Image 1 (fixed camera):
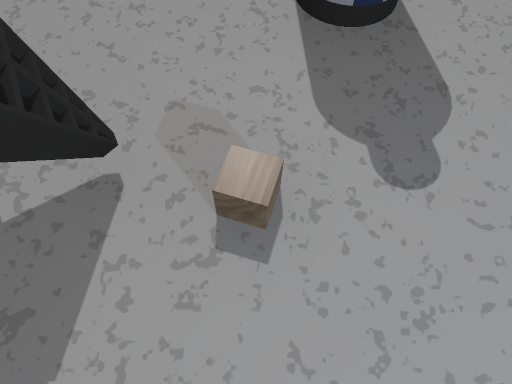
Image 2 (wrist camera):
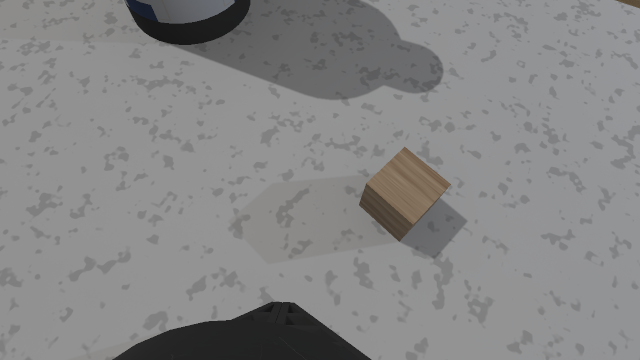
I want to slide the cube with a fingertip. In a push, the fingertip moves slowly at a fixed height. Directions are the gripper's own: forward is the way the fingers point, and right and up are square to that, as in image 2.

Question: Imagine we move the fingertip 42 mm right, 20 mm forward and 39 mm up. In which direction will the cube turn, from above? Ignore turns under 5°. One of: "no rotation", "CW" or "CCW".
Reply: no rotation

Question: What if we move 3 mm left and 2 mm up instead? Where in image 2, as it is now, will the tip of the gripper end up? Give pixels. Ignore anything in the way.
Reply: (273, 310)

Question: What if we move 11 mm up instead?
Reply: (283, 284)
